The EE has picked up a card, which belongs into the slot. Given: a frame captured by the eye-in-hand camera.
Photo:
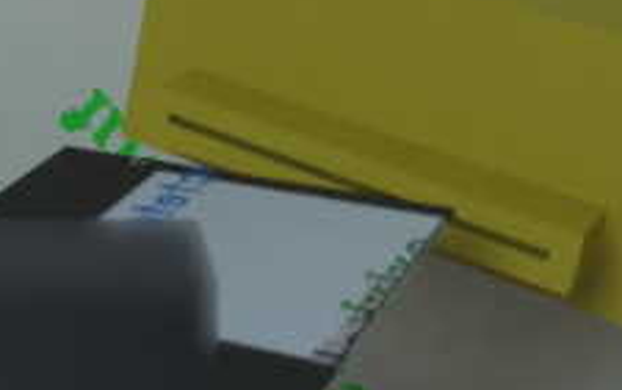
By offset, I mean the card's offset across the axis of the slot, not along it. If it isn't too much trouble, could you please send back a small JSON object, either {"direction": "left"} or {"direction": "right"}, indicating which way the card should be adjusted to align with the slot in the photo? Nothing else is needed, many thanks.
{"direction": "right"}

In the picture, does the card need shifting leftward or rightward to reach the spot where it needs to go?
It needs shifting rightward.

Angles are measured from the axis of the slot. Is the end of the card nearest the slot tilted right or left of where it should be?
left

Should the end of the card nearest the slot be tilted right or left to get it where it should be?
right

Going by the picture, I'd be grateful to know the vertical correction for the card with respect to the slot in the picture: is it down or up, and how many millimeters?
Down, 2.2 mm

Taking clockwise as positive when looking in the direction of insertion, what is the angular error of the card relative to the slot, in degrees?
-11°

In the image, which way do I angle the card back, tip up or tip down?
Tip down

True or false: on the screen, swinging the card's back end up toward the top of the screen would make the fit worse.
False

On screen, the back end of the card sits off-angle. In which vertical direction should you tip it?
Up
